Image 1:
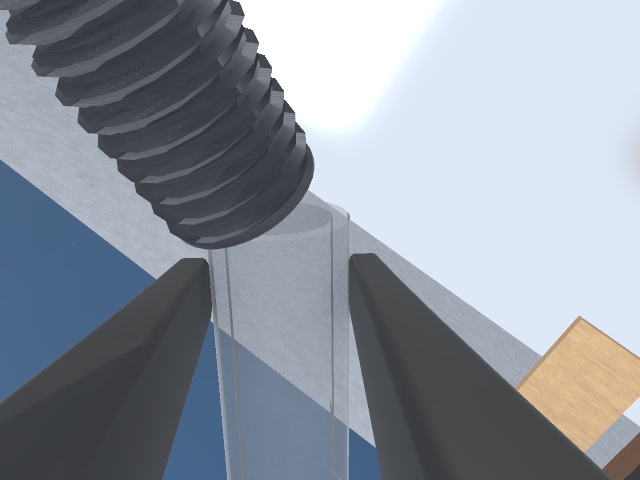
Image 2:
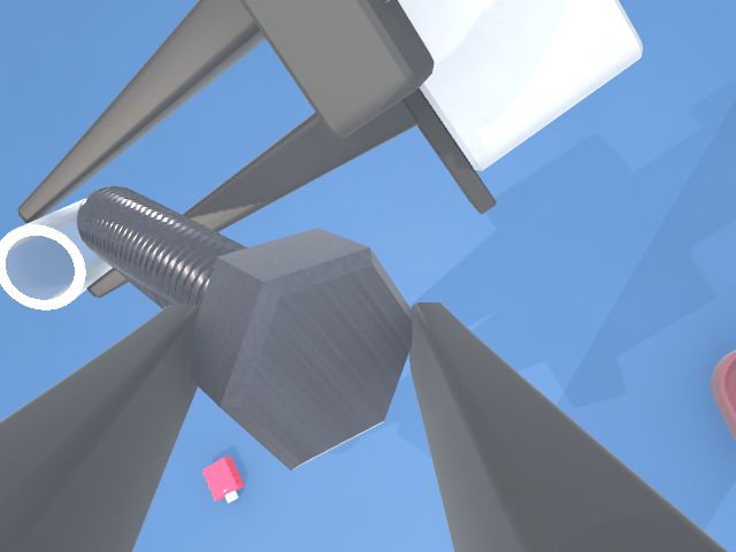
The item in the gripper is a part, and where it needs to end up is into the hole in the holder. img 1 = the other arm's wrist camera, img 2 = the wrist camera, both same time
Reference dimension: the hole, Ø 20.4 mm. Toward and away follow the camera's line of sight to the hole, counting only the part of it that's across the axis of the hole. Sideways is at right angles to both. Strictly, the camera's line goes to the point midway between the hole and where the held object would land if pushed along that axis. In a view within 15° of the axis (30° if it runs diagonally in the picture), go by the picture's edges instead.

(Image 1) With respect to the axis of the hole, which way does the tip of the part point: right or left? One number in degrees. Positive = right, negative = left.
23
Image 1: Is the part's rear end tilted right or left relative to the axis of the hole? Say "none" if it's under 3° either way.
left
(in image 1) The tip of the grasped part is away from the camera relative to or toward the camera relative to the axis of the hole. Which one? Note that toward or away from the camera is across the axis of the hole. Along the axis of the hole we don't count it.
toward
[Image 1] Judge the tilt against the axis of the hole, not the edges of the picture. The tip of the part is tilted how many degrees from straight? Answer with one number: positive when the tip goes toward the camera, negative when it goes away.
-26°
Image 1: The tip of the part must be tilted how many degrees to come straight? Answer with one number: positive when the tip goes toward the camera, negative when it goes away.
+26°
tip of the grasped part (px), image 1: (243, 190)
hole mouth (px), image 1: (277, 216)
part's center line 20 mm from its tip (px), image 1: (150, 49)
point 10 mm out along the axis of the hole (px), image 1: (275, 163)
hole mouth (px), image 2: (40, 268)
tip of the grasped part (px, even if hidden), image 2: (112, 220)
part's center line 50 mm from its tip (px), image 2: (181, 264)
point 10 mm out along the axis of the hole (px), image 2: (24, 277)
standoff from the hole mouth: 14 mm
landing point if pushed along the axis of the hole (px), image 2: (127, 211)
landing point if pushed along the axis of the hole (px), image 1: (249, 291)
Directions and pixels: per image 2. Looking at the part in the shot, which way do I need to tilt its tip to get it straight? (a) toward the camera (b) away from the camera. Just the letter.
a
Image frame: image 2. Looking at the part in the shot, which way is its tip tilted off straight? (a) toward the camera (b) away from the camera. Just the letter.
b
